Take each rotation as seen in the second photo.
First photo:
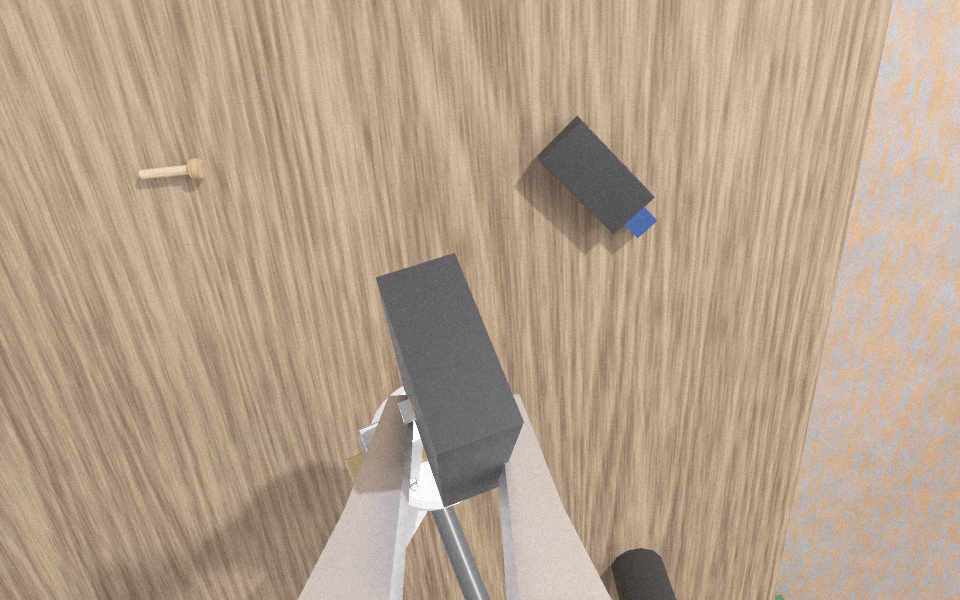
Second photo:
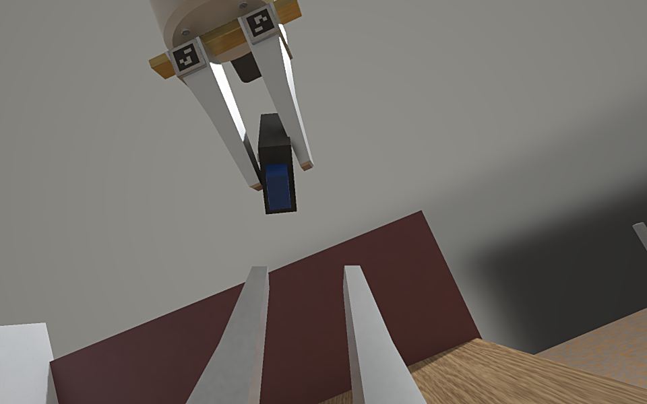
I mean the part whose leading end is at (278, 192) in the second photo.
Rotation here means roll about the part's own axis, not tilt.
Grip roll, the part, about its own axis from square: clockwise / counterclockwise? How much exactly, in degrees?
clockwise, 20 degrees
